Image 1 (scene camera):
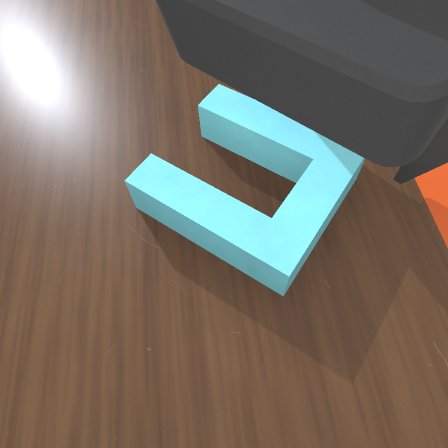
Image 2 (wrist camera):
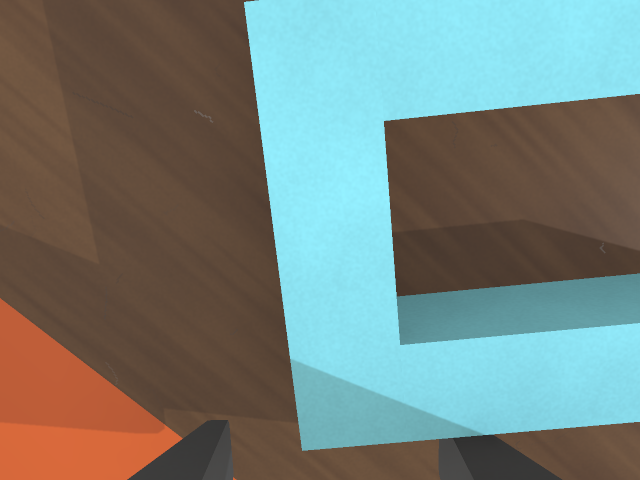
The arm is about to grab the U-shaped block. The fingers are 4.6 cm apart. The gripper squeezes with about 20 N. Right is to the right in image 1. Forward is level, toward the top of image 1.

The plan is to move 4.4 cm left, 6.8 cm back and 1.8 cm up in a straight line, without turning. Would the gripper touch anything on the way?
Yes
